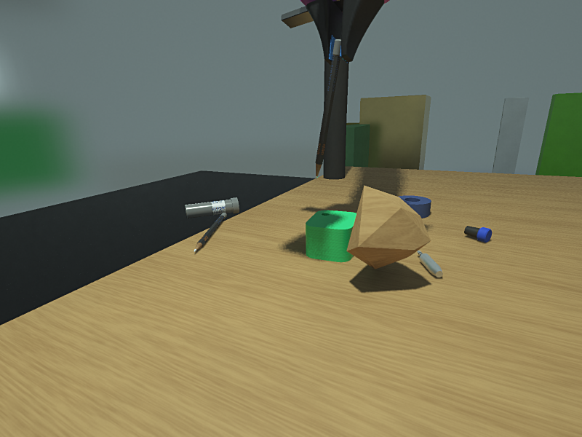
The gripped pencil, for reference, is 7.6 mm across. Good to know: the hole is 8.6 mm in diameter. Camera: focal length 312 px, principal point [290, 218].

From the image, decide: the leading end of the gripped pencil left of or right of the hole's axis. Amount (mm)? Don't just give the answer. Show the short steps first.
Bottom at [316, 180], hole at [325, 214]
Gap along the axis ≈ 38.5 mm
Pushed straight in, it lands at [316, 215]
Its miss has a component of 9.2 px left
Scale that way ≈ 0.93 px/mm
Offset = 9.2 / 0.93 = 9.9 mm
So: left, 9.9 mm
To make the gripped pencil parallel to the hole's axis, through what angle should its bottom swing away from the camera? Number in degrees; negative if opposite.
-6
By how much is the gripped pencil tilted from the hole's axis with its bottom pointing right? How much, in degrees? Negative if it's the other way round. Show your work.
Bottom at [316, 180]
50 mm back along its center line: [324, 131]
If it were straight, that would be at [315, 130]
The difference has a component of 8.4 px right
At about 1.02 px/mm, that's 8.4 / 1.02 = 8.2 mm
Its tail end leans asin(8.2 / 50) = 9° that way, so its bottom points left
So: -9
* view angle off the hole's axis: 72 deg
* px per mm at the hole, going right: 0.9
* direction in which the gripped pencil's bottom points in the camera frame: [-0.12, 0.90, 0.41]
